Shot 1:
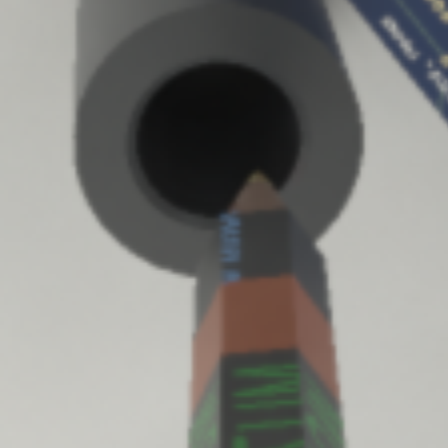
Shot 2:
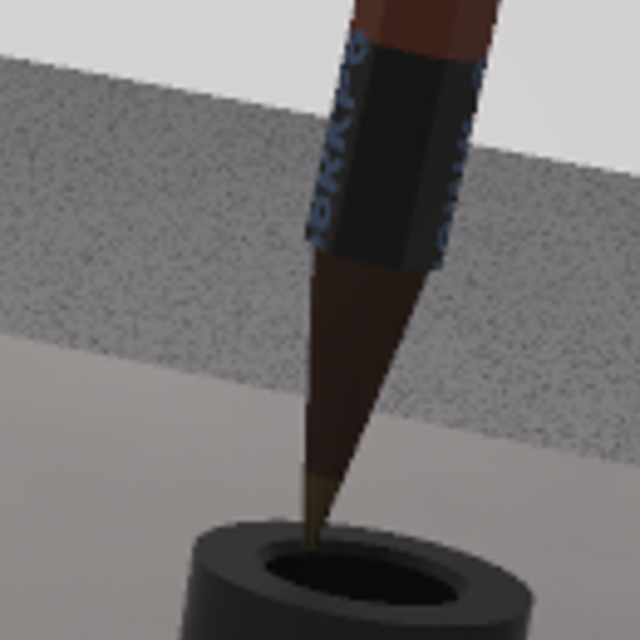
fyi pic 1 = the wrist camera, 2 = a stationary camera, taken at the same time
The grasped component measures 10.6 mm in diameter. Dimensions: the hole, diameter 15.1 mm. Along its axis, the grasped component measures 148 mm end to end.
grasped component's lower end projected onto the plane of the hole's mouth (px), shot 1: (256, 173)

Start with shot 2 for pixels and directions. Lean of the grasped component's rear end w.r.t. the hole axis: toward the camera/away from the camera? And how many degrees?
away, 1 degree
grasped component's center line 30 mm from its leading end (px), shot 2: (391, 166)
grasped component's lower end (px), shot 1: (257, 178)
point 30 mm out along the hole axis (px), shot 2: (425, 190)
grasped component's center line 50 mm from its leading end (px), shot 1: (264, 390)

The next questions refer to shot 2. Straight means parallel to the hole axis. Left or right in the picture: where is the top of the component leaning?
Right
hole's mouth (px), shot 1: (219, 143)
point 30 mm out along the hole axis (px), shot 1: (237, 262)
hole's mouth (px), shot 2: (363, 571)

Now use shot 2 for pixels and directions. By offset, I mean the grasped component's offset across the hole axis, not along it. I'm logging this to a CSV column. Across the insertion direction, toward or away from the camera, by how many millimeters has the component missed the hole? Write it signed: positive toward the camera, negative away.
0.7

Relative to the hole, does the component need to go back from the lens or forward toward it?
Back from the lens, 0.7 mm.
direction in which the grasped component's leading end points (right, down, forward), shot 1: [-0.02, -0.20, 0.98]
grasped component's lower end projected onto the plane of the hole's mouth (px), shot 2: (305, 564)
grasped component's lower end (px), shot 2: (308, 546)

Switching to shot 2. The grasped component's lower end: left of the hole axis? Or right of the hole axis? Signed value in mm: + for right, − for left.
-4.4

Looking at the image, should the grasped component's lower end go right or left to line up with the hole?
right
